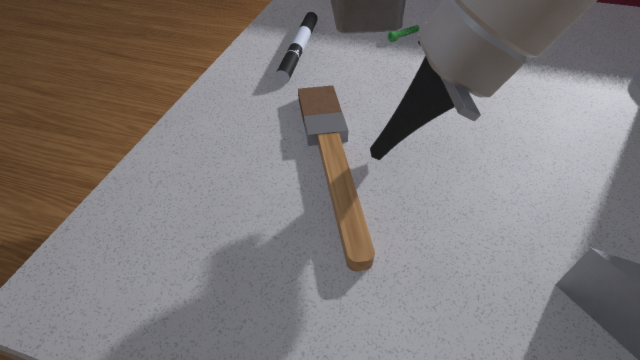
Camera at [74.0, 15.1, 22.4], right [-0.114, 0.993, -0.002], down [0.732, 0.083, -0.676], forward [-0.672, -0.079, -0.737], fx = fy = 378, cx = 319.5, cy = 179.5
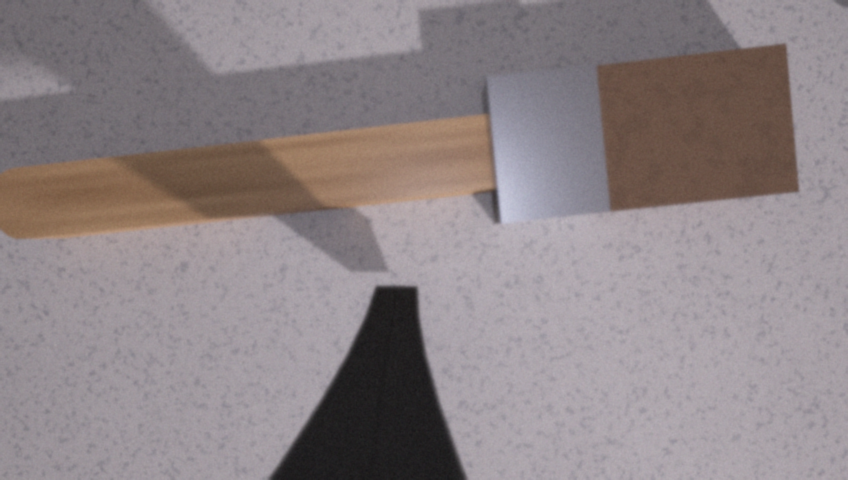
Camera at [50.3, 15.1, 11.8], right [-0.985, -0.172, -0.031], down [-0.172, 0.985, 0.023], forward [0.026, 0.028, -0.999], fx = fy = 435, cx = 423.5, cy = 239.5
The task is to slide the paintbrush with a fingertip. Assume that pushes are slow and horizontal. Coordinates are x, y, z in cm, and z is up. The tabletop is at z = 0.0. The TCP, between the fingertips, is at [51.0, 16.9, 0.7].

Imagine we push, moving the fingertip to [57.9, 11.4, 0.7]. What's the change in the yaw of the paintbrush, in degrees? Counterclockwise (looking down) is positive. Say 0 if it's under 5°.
-24

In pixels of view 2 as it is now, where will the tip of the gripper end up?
[169, 40]

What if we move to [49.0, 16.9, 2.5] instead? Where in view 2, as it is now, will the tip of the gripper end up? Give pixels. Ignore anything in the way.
[482, 325]
